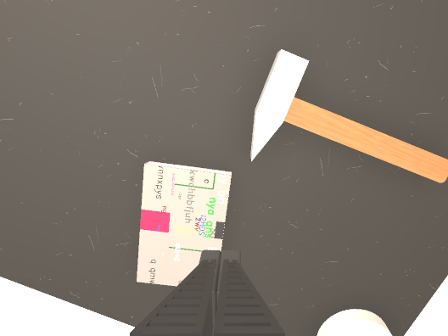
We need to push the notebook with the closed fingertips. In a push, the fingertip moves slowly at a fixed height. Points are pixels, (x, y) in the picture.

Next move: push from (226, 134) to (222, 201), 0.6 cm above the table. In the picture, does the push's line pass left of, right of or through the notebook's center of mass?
Right of it

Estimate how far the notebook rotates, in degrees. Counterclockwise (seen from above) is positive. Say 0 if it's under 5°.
-13
